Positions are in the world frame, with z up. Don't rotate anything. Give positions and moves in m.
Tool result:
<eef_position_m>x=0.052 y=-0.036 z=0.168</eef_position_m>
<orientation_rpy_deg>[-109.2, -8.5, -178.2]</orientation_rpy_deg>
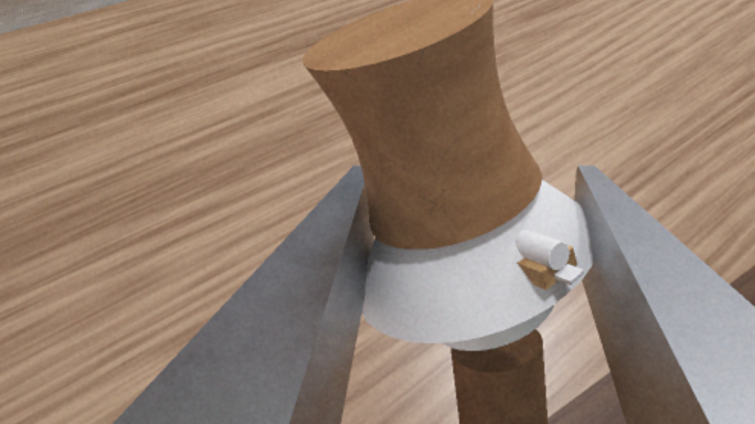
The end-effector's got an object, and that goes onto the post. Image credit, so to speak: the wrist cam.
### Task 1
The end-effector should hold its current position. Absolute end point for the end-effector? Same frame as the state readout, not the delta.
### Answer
x=0.052 y=-0.036 z=0.168
